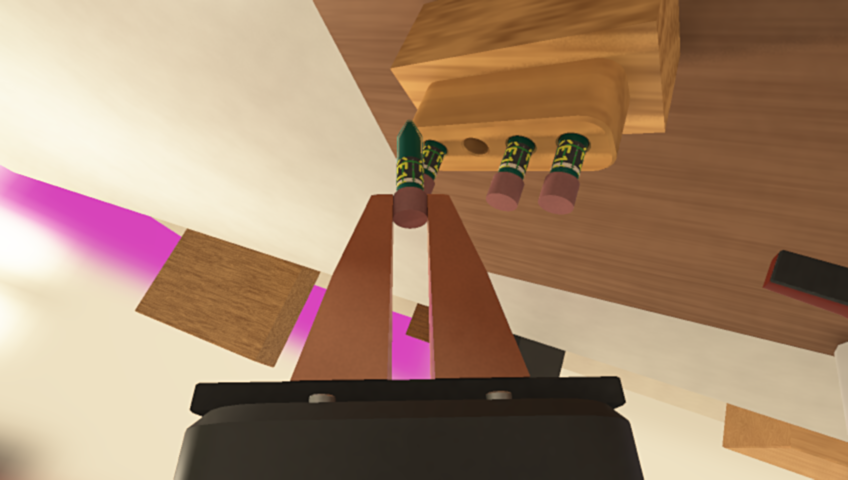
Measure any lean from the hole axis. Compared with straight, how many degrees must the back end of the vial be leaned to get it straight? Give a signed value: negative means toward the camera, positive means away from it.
+13.4°
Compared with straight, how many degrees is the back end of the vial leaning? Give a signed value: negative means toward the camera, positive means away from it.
-13.4°
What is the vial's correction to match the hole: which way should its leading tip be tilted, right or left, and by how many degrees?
Right, 19.2 degrees
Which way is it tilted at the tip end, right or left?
left
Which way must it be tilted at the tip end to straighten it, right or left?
right
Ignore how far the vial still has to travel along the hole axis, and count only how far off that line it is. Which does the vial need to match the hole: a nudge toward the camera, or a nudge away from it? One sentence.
It needs a nudge away from the camera.
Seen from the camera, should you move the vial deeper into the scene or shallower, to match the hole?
Deeper
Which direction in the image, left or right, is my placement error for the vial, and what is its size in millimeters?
Left, 24 mm
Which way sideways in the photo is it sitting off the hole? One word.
left
